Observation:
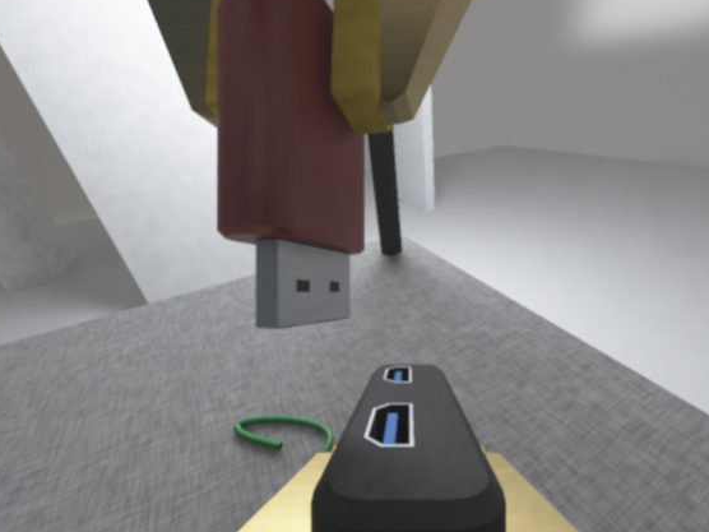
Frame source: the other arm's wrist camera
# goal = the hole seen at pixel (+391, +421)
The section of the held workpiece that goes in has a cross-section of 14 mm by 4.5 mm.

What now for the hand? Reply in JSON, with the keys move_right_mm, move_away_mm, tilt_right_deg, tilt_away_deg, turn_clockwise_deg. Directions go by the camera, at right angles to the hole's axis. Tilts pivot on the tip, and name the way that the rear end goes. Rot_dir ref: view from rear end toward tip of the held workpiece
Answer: {"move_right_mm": 10.9, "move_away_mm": 3.5, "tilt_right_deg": 0, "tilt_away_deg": 2, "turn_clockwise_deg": -19}

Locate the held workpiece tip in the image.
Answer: (304, 322)

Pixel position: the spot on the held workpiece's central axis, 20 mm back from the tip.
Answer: (304, 155)

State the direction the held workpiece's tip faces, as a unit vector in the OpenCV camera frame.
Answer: [0.00, 1.00, -0.01]

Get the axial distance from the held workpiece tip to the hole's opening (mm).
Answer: 14

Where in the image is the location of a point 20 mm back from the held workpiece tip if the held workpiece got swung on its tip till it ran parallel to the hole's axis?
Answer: (306, 157)

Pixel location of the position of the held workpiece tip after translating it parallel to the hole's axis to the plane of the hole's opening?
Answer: (302, 438)

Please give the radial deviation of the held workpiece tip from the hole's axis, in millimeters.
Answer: 11
